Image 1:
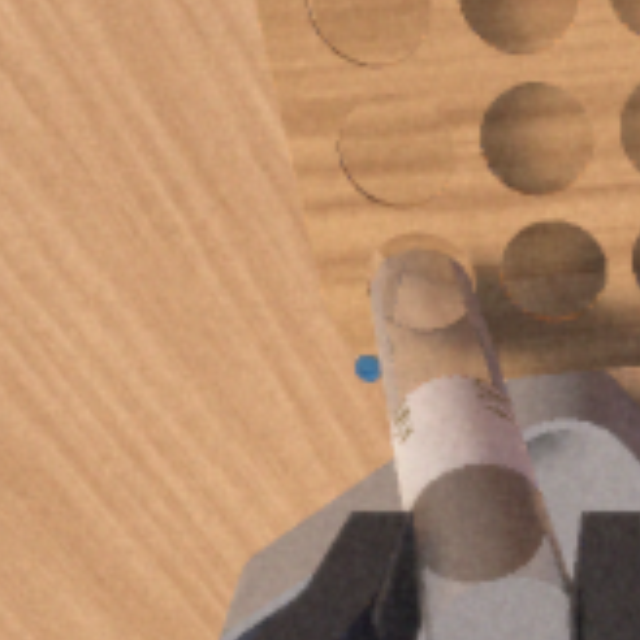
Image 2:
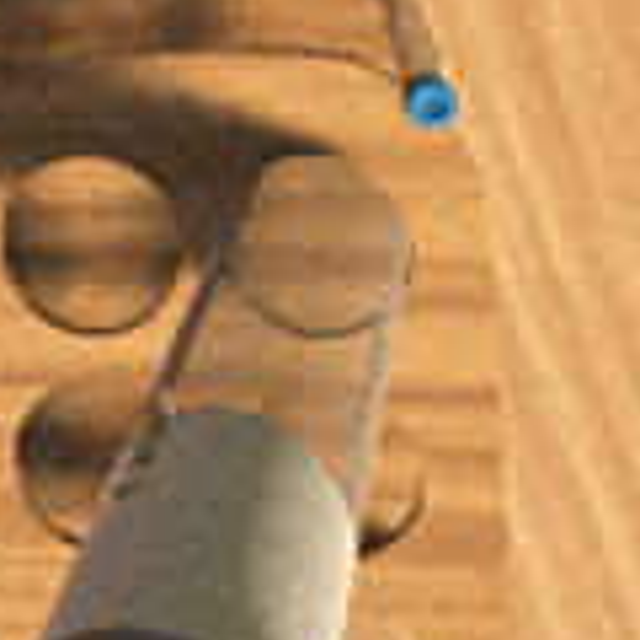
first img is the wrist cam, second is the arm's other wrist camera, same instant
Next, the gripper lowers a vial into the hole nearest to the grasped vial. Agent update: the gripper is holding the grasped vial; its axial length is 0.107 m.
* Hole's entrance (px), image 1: (421,284)
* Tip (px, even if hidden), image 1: (421,295)
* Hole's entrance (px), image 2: (317,247)
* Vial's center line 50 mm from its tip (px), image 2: (236,501)
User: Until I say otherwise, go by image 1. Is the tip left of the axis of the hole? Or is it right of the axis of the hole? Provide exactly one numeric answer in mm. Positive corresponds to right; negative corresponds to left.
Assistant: 0.4
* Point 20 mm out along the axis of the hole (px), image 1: (413,331)
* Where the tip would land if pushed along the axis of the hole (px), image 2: (317,232)
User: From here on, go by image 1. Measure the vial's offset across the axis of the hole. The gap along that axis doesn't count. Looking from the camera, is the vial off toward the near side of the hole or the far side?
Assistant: Far side
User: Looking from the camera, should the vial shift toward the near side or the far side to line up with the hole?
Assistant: Near side
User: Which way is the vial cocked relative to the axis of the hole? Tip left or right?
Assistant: Left
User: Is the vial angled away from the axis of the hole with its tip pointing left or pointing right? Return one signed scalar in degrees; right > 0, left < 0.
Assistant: -9
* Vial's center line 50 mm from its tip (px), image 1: (452,420)
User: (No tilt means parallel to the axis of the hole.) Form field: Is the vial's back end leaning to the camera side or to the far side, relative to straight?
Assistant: The back end leans 4° to the camera side.
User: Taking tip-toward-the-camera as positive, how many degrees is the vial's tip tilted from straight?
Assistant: -4 degrees
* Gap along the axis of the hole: 1.6 mm
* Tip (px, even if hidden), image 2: (318,238)
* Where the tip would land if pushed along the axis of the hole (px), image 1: (422,292)
